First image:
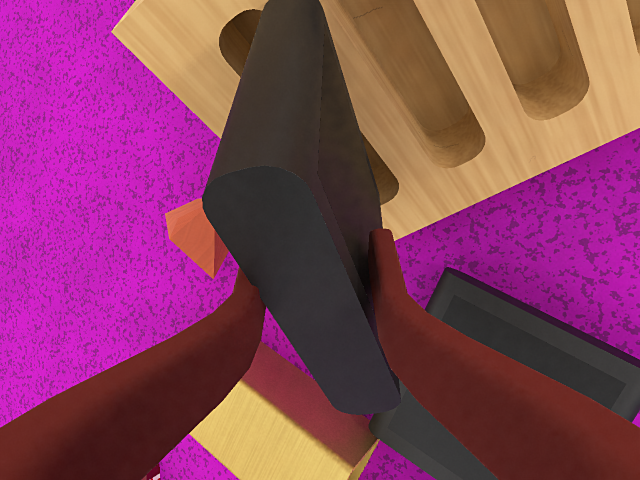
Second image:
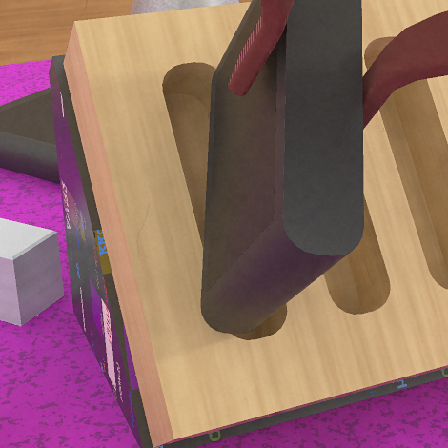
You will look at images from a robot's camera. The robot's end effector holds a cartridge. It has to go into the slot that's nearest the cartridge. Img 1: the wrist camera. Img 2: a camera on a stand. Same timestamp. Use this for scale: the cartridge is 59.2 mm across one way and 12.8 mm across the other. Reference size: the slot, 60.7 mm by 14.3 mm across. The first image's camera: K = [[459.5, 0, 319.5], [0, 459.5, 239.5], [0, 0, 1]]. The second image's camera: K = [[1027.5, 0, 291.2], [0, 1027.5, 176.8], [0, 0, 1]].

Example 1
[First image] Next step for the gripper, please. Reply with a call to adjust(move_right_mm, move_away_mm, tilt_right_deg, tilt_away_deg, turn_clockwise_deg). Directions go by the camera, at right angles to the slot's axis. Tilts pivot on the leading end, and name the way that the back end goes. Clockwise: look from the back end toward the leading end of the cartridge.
adjust(-2.1, 1.4, 1, 1, -18)

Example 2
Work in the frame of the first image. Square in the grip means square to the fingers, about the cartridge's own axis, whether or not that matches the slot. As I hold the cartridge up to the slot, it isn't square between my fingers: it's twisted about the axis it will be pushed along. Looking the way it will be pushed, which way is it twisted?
Counterclockwise

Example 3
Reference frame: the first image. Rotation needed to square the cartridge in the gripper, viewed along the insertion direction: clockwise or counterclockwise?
Clockwise
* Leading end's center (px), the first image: (329, 122)
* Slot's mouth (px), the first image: (320, 126)
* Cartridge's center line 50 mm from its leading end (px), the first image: (325, 288)
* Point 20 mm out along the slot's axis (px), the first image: (320, 178)
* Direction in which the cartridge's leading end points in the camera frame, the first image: [0.02, -0.71, 0.71]
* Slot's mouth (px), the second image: (223, 195)
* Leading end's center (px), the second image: (236, 192)
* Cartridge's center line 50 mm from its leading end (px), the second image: (310, 93)
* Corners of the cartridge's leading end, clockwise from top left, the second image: (212, 60), (269, 69), (262, 335), (199, 330)
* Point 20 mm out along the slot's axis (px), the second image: (249, 164)
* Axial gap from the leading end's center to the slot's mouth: 1 mm
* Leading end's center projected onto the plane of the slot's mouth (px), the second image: (235, 193)
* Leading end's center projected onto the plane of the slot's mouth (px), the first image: (329, 120)
